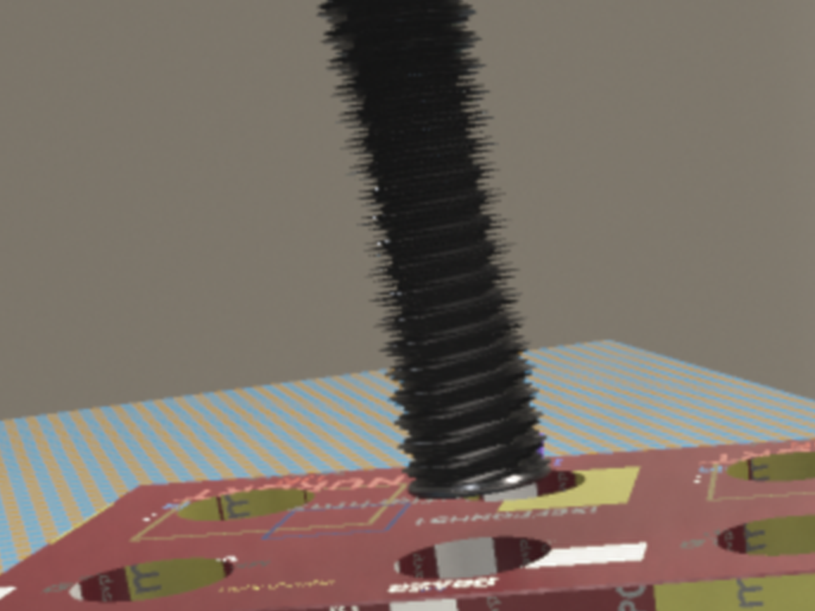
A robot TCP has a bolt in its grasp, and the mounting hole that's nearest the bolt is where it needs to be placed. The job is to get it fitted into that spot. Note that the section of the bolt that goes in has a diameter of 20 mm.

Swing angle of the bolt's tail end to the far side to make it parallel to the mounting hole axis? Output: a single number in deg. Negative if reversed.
-3

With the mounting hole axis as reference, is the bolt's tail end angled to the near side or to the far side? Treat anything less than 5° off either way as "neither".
neither

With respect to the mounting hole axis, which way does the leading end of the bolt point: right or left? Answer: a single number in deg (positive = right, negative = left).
2

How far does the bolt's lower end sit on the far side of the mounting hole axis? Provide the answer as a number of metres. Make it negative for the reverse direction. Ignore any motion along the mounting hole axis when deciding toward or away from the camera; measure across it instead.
0.0035

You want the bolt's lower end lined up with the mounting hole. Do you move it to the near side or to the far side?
Near side

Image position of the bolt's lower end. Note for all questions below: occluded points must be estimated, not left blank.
[480, 484]

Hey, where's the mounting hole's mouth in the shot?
[473, 556]

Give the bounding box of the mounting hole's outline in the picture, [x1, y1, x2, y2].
[394, 536, 551, 578]

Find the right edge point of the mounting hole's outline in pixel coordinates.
[551, 547]

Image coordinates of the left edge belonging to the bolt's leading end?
[412, 495]

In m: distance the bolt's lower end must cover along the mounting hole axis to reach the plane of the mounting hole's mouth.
0.0089 m

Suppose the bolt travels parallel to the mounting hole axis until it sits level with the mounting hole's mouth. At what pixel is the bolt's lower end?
[489, 548]
